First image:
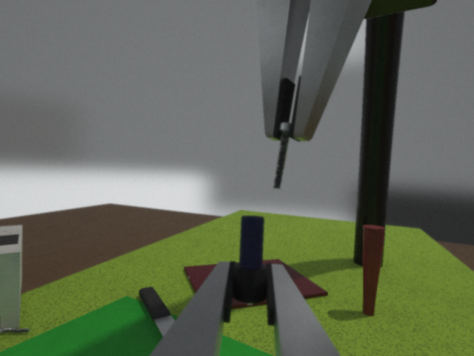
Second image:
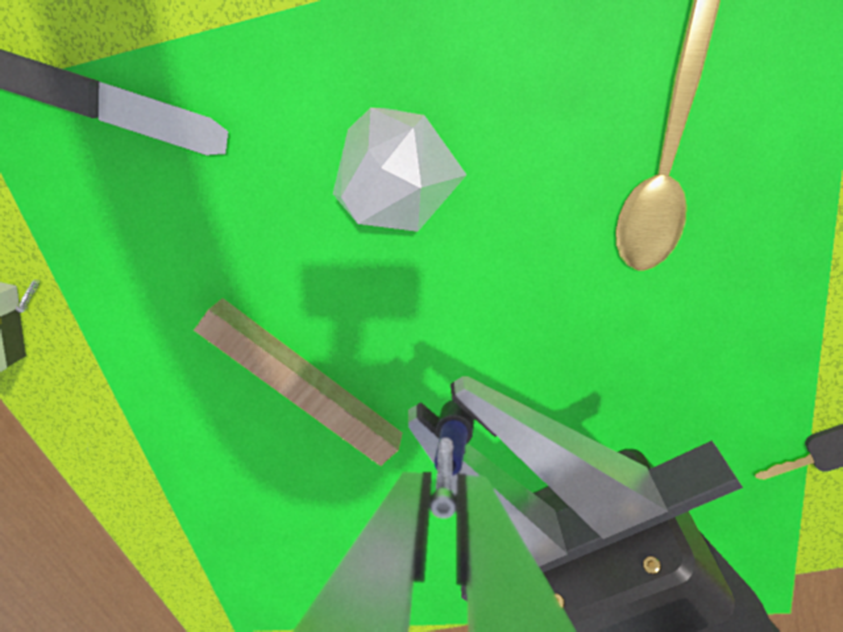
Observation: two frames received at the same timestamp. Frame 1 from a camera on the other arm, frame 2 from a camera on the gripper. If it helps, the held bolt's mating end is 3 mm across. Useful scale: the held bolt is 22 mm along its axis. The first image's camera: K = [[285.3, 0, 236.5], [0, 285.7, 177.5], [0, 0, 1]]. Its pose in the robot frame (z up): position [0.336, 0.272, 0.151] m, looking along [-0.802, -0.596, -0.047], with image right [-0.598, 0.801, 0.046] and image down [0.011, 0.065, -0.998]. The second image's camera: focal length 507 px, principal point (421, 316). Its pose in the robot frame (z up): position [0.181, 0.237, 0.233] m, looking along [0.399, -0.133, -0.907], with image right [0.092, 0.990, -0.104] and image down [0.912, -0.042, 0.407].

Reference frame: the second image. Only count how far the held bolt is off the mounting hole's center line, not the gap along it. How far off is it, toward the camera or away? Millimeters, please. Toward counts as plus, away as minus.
+11.9 mm
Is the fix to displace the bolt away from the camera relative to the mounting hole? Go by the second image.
Yes
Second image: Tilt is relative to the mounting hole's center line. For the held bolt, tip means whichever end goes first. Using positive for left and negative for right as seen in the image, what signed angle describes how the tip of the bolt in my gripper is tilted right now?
5°
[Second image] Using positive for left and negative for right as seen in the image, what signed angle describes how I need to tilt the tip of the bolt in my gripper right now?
-5°
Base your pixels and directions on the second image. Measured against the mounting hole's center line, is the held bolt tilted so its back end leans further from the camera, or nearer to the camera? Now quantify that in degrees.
Nearer, 5°
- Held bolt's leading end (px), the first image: (276, 188)
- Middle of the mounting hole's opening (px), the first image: (252, 216)
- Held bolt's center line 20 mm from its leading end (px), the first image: (286, 130)
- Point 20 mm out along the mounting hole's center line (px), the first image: (255, 150)
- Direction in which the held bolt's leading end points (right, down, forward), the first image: [-0.17, 0.98, -0.04]
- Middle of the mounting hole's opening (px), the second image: (447, 465)
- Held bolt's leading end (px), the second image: (445, 444)
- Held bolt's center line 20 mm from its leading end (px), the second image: (443, 500)
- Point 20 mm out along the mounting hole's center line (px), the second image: (436, 524)
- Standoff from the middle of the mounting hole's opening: 8.8 mm
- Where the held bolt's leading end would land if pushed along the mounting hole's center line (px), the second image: (450, 422)
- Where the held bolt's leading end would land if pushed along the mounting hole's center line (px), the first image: (275, 215)
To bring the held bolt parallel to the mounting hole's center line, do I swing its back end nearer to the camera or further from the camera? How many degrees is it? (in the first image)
0°
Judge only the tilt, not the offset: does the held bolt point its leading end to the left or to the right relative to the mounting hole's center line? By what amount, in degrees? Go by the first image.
Left, 7°
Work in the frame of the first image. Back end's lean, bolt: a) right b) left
a
